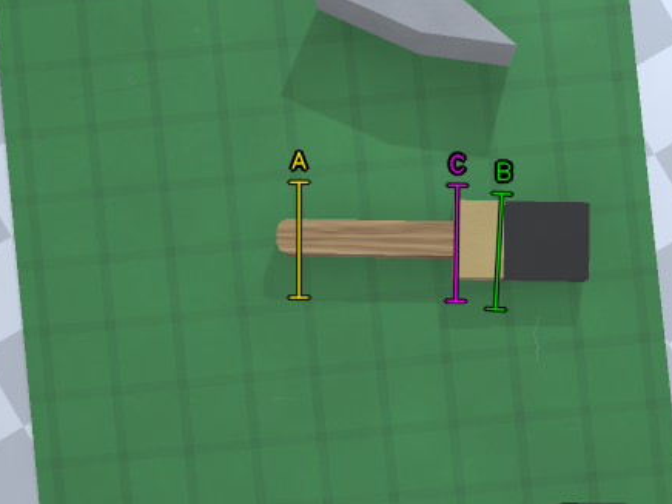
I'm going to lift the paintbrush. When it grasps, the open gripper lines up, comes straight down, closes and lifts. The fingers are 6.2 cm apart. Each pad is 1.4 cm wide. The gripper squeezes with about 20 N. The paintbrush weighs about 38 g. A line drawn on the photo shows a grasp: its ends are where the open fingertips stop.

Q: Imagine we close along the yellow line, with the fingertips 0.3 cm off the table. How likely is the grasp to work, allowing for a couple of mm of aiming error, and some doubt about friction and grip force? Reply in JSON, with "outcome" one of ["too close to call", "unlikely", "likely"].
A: {"outcome": "likely"}
